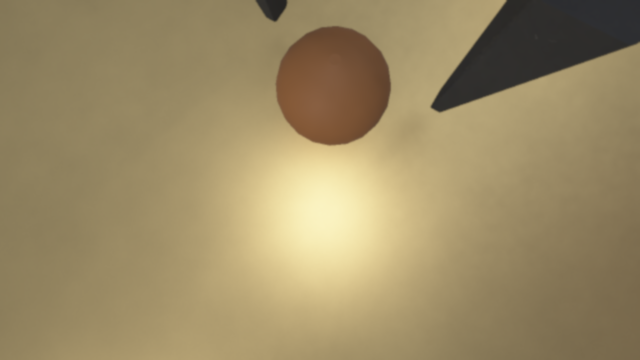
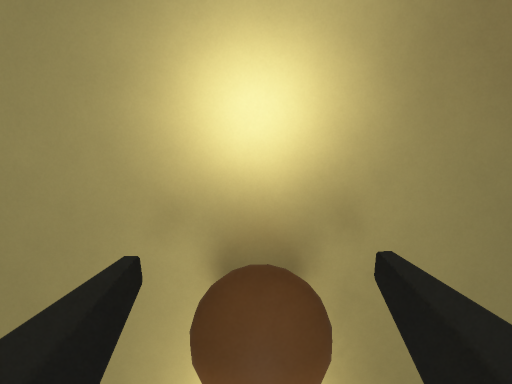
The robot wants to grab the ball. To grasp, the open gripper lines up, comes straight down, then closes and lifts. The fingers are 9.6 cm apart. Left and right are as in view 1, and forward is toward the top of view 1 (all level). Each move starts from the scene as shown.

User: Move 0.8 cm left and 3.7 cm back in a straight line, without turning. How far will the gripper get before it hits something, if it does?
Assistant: All the way

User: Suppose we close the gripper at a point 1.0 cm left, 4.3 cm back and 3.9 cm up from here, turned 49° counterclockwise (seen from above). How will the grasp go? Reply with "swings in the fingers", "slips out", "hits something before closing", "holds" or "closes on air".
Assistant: closes on air

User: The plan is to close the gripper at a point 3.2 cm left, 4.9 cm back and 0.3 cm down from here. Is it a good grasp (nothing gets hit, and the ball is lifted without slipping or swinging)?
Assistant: No

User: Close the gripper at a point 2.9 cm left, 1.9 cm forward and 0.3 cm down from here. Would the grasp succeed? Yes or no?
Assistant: No

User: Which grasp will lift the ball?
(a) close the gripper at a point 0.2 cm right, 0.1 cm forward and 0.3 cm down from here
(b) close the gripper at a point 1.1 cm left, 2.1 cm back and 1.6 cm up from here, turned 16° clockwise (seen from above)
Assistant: (b)

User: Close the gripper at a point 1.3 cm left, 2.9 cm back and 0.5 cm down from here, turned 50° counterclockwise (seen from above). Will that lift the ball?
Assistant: Yes.
